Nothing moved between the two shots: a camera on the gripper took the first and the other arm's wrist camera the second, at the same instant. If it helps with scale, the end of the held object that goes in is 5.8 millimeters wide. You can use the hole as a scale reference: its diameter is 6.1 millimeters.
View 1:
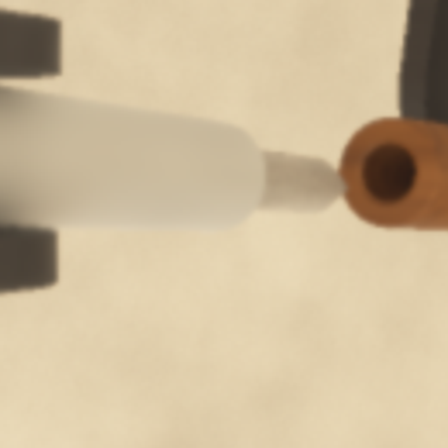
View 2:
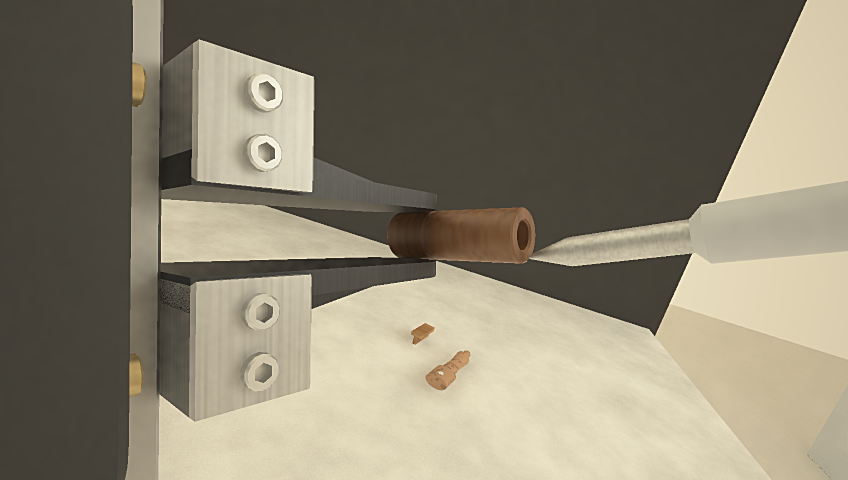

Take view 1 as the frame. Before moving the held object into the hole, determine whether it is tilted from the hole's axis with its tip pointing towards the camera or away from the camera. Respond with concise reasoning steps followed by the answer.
Tip at (343, 187)
50 mm back along its center line: (111, 166)
If it were straight, that would be at (33, 161)
The difference has a component of 73.5 px towards the camera
At about 9.69 px/mm, that's 73.5 / 9.69 = 7.6 mm
Its back end leans asin(7.6 / 50) = 9° that way, so its tip points away from the camera
Final answer: away
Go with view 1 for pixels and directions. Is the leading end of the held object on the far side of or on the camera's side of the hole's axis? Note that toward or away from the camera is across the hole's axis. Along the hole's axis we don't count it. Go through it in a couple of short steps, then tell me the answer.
View 1: tip at (343, 187), hole at (386, 172)
View 2: tip at (529, 256), hole at (524, 235)
Let g be the gap along the axis, d the offset away from view 1's camera, and s the offset downward in view 1
s ≈ 2.0 mm
In view 1 it looks 4.1 mm out along the axis: 0.47 g + 0.88 d - 0.01 s = 4.1
In view 2 it looks 1.1 mm out along the axis: 0.91 g + 0.02 d + 0.42 s = 1.1
Solving: g = 0.2 mm, d = 4.6 mm
Final answer: far side
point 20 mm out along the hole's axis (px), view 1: (283, 161)
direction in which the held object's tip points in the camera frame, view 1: [0.58, 0.05, 0.81]
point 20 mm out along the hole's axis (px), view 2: (629, 235)
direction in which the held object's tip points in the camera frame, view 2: [-0.77, 0.14, 0.62]
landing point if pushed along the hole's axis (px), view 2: (529, 256)
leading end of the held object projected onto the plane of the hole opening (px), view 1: (344, 188)
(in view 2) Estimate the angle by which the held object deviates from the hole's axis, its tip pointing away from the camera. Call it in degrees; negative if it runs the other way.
1
